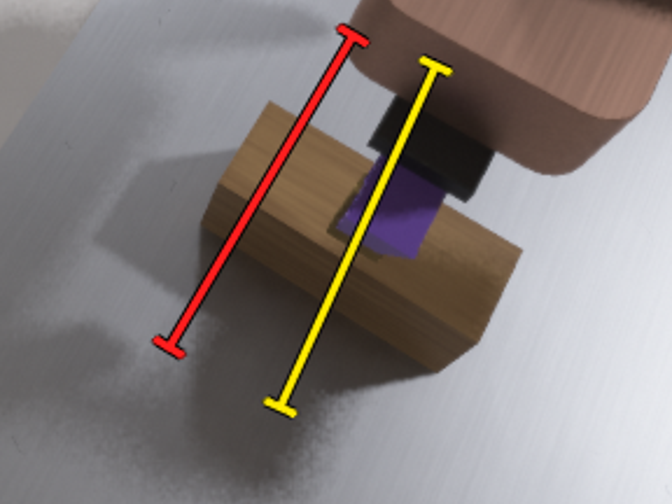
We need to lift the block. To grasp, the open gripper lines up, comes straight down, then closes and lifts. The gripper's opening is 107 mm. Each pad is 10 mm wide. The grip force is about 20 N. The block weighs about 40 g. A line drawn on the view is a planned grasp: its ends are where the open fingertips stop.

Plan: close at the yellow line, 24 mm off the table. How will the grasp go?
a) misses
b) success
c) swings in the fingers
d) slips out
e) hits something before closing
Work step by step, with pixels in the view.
Open fingertips: [280, 407] and [435, 66]
Way in: clear.
The fingers overlap it by 9 mm from their tips.
Width at the pads: 28 mm
Once gripped, the pads press on it head-on.
Weight: about 40 g
Center of mass: [352, 236], 1 mm horizontally from the middle of where it's gripped
The pads can hold that.
Answer: b
